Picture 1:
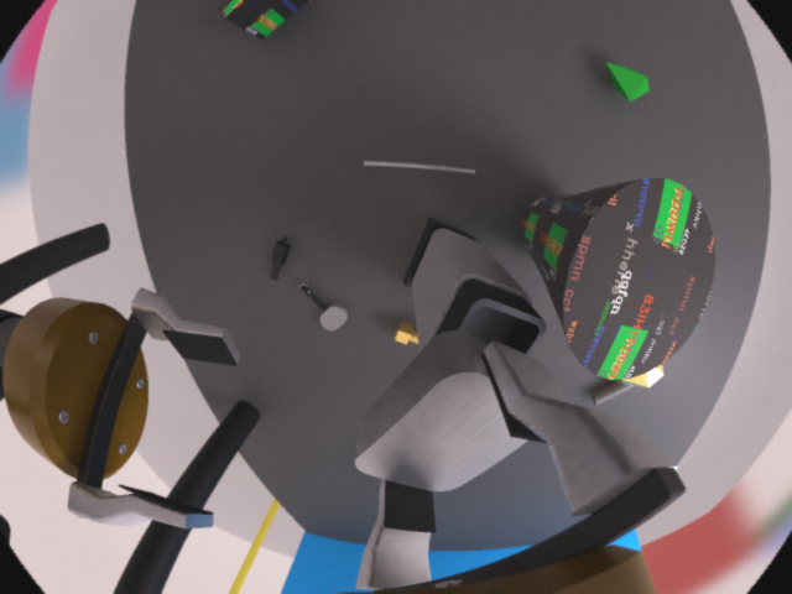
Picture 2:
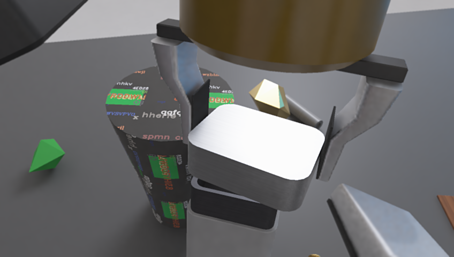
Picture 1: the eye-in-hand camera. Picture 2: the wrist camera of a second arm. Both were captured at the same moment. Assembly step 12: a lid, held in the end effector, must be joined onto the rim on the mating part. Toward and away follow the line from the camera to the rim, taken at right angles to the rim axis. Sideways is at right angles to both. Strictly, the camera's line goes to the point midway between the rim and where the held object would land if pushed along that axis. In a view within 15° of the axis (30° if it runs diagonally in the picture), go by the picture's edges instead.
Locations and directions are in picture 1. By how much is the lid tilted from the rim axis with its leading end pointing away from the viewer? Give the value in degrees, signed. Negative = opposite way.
0

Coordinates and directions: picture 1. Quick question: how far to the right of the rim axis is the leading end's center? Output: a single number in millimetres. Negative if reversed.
-22.1

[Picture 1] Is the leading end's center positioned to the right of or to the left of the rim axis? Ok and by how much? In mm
left, 22.1 mm

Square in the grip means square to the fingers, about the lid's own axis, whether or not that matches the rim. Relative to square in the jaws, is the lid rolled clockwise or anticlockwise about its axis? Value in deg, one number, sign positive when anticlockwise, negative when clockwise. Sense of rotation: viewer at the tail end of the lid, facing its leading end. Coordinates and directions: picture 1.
-7

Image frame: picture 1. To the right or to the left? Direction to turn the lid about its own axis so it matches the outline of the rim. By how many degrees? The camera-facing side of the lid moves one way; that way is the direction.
left, 12°

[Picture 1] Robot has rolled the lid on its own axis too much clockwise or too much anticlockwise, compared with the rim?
clockwise

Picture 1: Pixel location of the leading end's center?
(444, 406)

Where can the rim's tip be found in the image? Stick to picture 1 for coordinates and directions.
(487, 358)

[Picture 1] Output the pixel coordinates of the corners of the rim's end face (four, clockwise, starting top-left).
(477, 294), (551, 323), (492, 405), (423, 389)

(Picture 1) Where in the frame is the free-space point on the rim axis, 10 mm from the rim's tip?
(493, 373)

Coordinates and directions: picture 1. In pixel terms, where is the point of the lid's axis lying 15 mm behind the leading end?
(449, 438)

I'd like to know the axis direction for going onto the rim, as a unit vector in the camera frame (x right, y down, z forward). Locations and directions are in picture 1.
[0.00, -0.44, 0.90]

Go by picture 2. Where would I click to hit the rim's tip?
(239, 174)

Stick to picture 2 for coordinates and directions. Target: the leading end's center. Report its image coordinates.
(253, 166)

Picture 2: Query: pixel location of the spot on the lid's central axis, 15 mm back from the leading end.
(256, 143)

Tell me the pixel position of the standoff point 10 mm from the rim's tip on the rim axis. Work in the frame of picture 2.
(241, 162)

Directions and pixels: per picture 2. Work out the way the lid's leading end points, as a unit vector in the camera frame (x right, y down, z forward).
[-0.07, 0.84, 0.54]

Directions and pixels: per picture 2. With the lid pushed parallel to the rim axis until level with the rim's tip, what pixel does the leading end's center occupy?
(247, 201)

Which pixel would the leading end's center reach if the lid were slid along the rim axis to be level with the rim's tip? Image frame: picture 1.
(436, 362)
